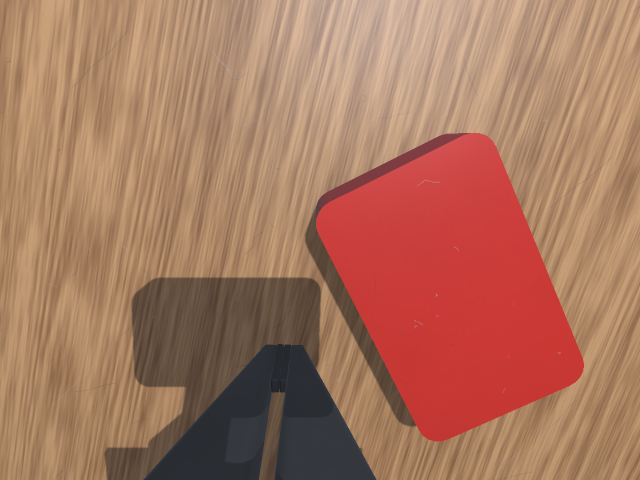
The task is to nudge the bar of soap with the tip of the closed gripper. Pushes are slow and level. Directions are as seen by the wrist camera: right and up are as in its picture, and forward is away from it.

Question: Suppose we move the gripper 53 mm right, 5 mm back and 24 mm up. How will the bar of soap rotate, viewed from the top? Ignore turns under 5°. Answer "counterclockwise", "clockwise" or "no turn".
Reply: no turn

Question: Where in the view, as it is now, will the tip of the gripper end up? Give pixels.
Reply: (431, 284)

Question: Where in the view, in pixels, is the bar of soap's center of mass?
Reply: (443, 285)
